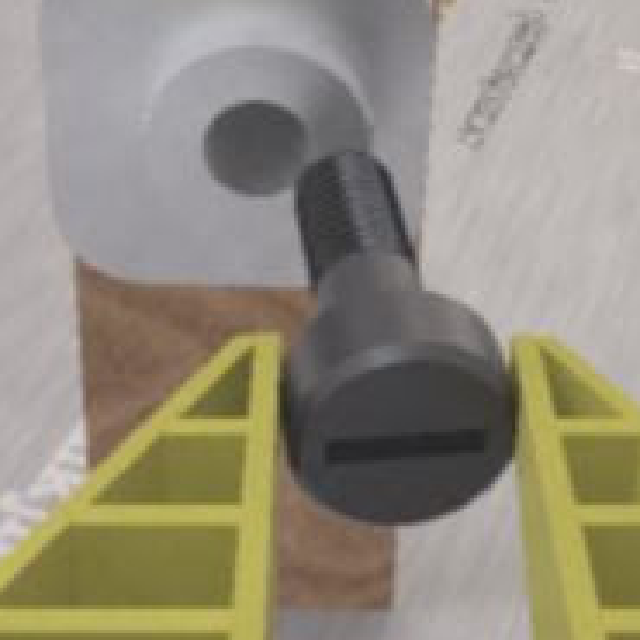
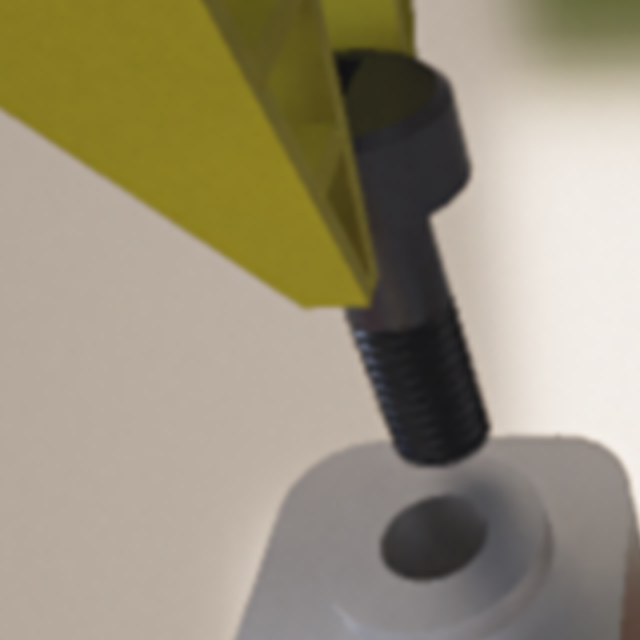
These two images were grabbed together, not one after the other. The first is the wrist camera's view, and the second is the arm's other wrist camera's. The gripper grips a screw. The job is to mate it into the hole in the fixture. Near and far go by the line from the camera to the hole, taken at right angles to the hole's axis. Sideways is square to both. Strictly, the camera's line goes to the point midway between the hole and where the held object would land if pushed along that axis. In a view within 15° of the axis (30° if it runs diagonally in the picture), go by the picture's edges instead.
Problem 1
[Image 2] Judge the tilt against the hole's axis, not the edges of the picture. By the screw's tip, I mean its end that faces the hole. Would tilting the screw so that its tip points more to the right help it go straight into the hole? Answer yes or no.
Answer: yes
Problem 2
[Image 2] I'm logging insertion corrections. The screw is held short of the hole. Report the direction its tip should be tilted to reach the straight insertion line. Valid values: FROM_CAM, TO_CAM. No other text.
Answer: FROM_CAM
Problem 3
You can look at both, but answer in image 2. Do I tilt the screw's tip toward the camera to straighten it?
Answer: No.
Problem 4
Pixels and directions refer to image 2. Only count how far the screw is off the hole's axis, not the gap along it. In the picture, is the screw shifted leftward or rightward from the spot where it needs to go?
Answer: It's shifted rightward.
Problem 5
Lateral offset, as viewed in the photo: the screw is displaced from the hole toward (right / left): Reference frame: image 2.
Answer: Right
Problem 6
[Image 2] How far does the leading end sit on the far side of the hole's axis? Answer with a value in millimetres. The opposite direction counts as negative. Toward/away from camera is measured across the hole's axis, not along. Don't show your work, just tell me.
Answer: 7
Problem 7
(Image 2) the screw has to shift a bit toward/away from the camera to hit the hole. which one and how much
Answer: toward, 7 mm
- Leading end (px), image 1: [342, 191]
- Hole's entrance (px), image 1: [257, 149]
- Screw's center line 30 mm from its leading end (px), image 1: [390, 380]
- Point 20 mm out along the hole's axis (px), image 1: [250, 262]
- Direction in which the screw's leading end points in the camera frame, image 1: [-0.12, -0.62, 0.78]
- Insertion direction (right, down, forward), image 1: [0.00, -0.62, 0.78]
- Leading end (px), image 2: [444, 438]
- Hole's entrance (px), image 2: [434, 536]
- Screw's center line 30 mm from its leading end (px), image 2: [360, 185]
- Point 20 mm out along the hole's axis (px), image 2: [374, 409]
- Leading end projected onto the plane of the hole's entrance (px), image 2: [458, 472]
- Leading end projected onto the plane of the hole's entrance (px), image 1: [342, 161]
